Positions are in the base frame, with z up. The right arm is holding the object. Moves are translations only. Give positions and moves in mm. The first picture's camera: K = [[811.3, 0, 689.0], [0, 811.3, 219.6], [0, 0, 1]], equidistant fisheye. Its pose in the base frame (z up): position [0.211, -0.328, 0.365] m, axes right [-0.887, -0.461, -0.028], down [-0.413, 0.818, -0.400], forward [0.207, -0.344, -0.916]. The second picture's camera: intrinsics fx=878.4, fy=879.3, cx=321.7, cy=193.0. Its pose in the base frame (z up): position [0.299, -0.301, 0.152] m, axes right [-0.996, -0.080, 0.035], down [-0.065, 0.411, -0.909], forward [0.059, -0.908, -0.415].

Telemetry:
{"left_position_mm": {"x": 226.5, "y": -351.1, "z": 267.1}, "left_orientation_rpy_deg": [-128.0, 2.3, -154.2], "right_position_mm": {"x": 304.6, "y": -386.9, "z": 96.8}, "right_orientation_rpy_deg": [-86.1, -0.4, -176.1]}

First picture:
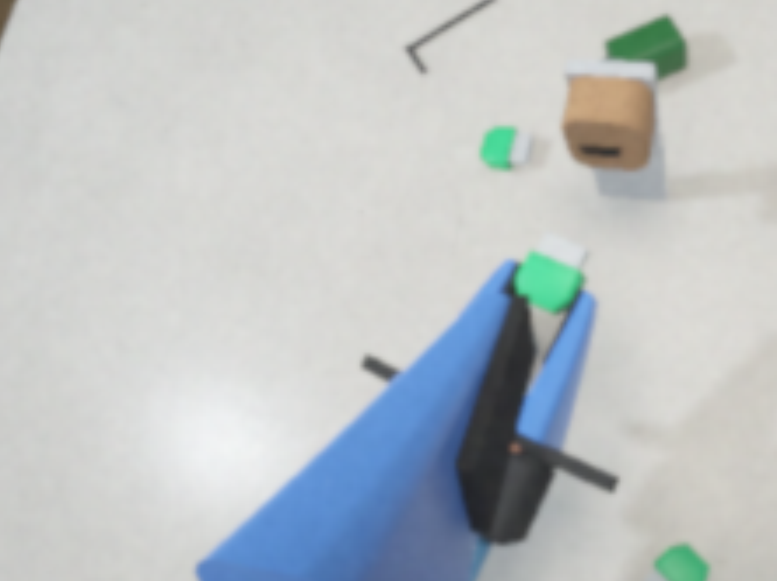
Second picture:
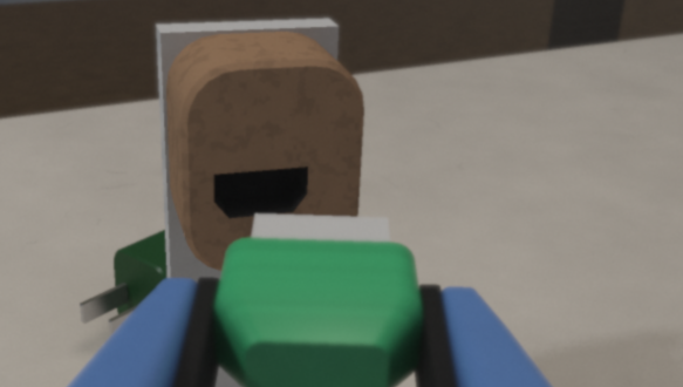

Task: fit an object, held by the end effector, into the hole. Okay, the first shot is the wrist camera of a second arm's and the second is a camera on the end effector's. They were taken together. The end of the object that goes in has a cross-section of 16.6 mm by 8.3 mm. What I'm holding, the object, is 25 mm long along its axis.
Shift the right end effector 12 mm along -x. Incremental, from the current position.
{"x": -12.0, "y": 0.0, "z": 0.0}
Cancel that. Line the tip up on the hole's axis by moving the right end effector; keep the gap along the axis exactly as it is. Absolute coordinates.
{"x": 302.1, "y": -387.9, "z": 83.4}
